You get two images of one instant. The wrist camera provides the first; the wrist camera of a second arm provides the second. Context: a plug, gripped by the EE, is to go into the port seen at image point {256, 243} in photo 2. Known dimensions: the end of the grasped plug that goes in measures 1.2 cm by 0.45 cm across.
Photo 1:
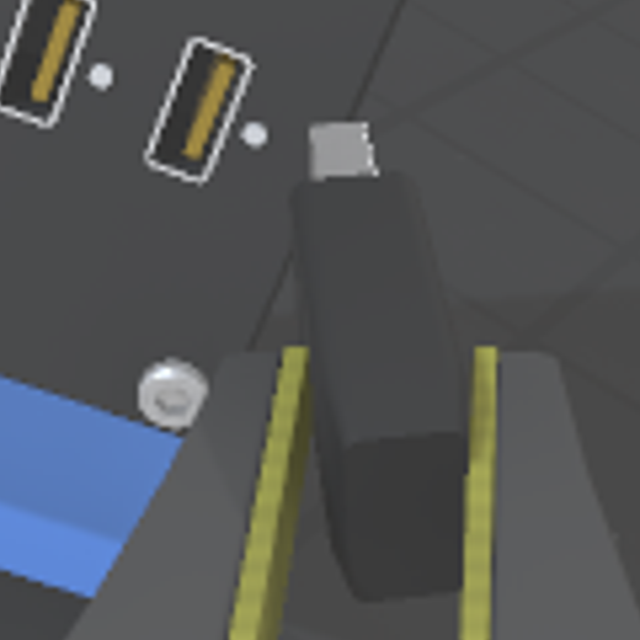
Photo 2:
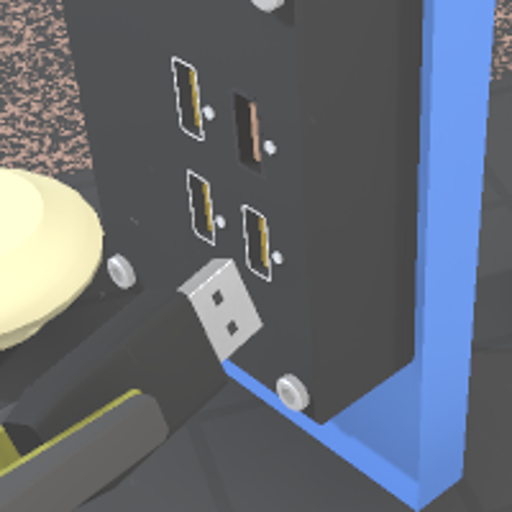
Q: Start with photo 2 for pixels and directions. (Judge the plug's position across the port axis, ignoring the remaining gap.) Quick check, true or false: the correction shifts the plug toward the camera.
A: False
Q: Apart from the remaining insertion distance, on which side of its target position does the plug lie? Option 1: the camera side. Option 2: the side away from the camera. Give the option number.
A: 1
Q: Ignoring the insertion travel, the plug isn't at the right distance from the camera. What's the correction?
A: Move it farther from the camera.
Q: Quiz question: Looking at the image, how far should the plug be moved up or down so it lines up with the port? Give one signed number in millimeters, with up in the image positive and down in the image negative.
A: +5 mm
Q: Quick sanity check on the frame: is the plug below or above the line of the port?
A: Below
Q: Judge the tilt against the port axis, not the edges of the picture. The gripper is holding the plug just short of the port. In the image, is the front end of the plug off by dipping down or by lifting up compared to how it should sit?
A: up
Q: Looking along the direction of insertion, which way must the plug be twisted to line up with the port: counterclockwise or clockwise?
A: clockwise
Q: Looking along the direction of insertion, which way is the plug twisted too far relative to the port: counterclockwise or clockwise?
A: counterclockwise
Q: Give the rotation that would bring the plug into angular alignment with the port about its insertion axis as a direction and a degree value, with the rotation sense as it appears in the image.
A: clockwise 24 deg
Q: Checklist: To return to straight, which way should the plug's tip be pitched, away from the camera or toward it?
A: The tip should be pitched 7° toward the camera.
